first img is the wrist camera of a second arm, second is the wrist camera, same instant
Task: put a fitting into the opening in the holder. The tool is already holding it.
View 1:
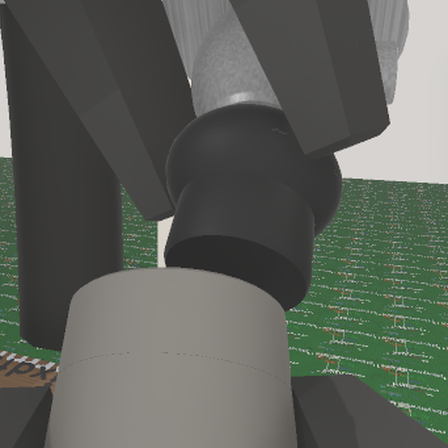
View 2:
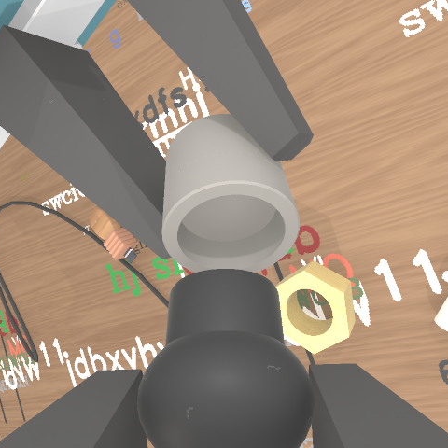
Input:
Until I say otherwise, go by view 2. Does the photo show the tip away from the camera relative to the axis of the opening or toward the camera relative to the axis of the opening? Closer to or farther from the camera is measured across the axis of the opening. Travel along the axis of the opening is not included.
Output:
Away
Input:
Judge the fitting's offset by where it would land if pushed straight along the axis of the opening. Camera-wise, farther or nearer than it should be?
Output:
Farther
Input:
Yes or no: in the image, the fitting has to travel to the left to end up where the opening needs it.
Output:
No
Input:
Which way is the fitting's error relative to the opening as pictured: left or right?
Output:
Left
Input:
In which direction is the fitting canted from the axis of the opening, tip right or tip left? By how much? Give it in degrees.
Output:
5° right
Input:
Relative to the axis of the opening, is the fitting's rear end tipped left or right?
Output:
Left
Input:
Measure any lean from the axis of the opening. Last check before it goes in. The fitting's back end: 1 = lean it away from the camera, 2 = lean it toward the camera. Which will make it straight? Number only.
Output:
2
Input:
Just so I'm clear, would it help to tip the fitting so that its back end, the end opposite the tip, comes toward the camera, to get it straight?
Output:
Yes
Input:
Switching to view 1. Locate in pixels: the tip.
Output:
[233, 277]
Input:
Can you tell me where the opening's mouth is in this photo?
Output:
[176, 314]
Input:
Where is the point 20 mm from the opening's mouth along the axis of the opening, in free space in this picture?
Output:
[182, 181]
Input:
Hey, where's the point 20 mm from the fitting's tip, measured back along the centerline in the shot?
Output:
[252, 169]
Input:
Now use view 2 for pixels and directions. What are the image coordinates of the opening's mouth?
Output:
[231, 235]
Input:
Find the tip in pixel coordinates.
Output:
[223, 292]
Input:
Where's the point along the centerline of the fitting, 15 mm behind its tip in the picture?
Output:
[225, 380]
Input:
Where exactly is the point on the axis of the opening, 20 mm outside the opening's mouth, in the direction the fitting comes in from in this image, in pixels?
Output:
[244, 333]
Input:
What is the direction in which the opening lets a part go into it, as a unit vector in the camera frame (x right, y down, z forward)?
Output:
[-0.06, -0.60, 0.80]
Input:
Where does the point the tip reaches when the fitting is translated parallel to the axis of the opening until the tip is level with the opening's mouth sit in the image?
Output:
[221, 263]
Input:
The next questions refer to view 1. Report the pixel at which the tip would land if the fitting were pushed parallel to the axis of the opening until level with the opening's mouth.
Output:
[235, 329]
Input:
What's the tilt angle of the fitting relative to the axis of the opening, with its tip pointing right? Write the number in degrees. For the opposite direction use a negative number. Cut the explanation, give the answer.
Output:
-11
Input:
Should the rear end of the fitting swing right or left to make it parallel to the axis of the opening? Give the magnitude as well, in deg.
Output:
11° left
